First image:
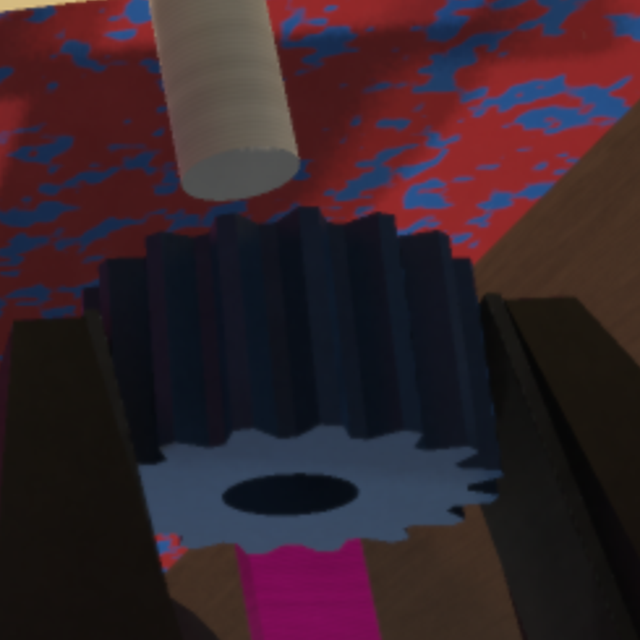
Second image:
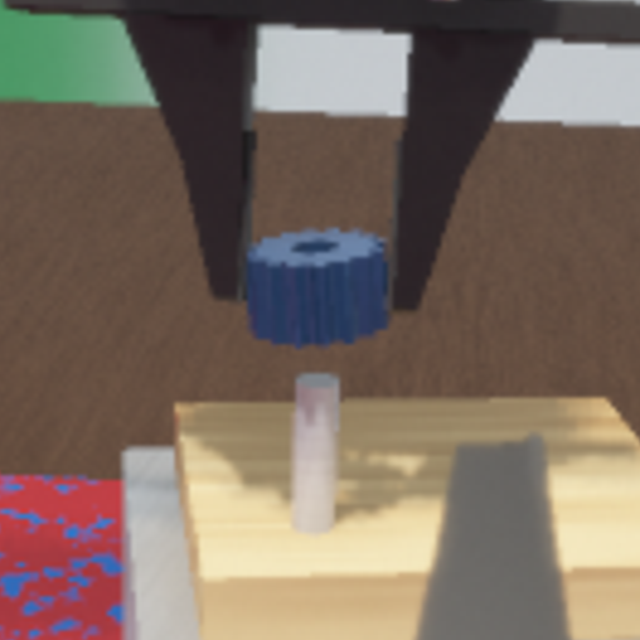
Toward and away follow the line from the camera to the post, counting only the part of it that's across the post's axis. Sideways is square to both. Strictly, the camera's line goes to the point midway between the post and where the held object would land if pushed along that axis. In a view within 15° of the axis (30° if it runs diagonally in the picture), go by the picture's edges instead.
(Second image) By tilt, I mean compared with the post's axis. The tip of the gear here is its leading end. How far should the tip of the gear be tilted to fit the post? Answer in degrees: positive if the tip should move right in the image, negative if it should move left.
-5°
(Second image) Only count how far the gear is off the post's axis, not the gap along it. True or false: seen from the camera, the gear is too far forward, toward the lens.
False
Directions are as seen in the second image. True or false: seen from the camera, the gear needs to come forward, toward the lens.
True
